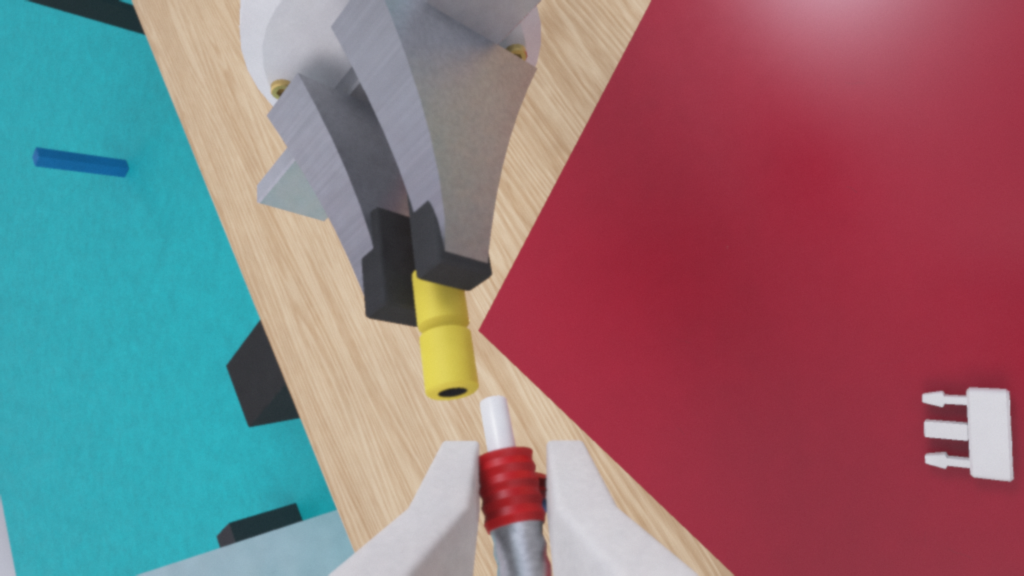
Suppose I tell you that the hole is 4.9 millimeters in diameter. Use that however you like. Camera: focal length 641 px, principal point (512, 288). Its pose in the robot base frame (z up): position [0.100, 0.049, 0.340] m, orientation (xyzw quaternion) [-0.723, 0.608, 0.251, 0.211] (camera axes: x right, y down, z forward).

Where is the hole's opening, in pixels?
(452, 392)
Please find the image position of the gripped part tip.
(493, 401)
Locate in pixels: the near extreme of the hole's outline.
(451, 387)
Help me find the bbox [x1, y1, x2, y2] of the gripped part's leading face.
[479, 395, 506, 406]
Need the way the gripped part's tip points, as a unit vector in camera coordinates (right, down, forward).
[-0.19, -0.84, 0.50]
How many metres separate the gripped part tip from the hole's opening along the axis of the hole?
0.003 m
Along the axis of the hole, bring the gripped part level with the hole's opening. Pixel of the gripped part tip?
(490, 381)
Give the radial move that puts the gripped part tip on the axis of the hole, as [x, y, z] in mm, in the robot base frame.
[-3.1, 5.5, 2.3]
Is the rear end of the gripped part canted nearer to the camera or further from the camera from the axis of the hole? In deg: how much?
4° nearer
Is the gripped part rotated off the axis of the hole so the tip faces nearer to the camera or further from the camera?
Further
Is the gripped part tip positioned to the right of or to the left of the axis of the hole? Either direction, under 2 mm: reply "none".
Right
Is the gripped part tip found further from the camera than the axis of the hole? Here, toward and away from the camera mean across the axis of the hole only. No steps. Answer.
No
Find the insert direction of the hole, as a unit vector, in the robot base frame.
[0.80, 0.55, -0.24]
